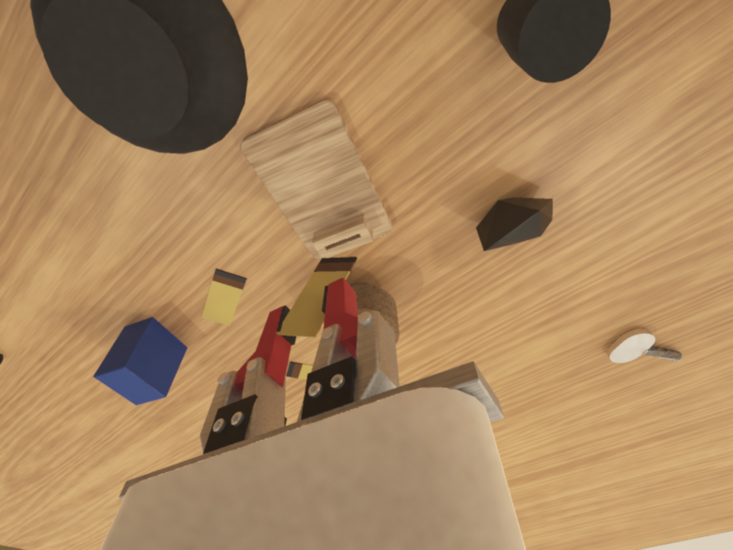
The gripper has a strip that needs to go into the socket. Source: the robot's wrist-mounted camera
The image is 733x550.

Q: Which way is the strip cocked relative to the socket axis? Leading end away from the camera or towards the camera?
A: Towards
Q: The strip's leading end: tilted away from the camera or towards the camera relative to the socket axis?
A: Towards
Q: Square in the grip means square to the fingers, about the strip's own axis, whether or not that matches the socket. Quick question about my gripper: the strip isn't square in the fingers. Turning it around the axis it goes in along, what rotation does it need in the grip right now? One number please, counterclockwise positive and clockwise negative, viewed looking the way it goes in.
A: 13°
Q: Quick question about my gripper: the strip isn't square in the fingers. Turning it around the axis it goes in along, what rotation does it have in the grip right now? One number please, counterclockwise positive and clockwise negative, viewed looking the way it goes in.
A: -13°
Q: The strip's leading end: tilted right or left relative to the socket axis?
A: Right
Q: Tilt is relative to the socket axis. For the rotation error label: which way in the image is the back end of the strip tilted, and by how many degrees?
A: Left, 19°
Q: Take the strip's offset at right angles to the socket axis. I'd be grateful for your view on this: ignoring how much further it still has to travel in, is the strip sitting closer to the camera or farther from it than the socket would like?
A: closer
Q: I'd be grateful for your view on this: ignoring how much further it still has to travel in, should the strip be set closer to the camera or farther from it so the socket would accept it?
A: farther
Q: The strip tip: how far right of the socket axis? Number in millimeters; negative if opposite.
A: -1
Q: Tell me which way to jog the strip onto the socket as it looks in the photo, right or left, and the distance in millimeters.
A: Right, 1 millimeter
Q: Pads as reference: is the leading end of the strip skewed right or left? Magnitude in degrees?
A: 20° right
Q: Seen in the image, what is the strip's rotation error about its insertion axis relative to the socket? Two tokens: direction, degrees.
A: clockwise 6
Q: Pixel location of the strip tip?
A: [339, 258]
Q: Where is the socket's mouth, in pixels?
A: [342, 242]
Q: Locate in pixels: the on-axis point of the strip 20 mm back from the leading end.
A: [322, 286]
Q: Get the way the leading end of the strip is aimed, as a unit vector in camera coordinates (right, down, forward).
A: [0.32, -0.68, 0.66]
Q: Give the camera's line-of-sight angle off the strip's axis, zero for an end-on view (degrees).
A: 48
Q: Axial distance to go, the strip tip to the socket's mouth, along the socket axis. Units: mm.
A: 22 mm
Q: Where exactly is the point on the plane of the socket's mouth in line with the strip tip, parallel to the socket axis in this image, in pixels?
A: [340, 233]
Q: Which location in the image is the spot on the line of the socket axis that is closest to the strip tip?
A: [341, 267]
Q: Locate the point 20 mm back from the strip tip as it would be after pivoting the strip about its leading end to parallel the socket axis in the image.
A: [337, 285]
